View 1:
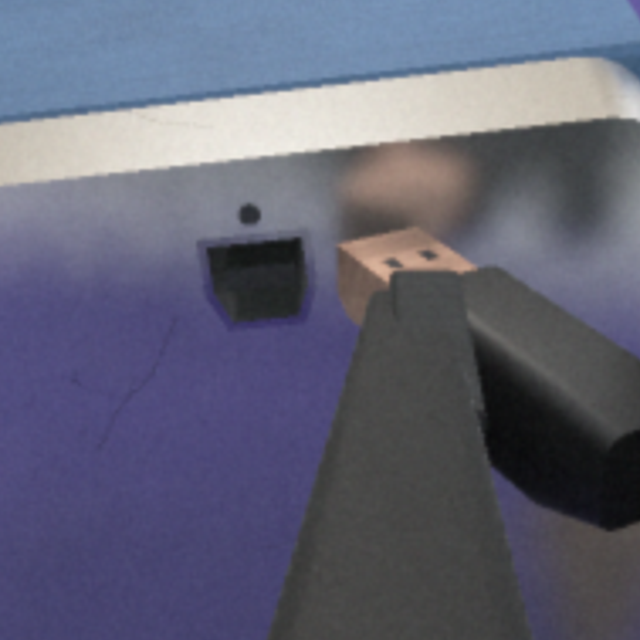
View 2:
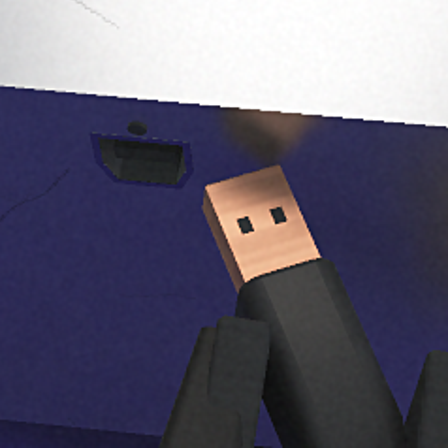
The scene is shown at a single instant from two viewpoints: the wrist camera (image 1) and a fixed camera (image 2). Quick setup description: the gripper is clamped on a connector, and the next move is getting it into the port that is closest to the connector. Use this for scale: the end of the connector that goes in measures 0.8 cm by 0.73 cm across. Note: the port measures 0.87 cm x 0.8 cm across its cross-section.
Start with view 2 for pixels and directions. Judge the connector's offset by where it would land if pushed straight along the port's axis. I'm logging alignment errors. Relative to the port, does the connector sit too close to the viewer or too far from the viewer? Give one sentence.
It sits too close to the viewer.
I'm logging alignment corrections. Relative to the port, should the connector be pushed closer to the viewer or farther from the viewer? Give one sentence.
It should be pushed farther from the viewer.
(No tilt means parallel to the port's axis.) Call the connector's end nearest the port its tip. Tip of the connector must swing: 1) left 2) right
2
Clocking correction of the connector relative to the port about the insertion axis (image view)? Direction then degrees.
CCW 8 deg
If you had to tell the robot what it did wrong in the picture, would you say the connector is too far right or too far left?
I'd say it's too far right.
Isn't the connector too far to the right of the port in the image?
Yes
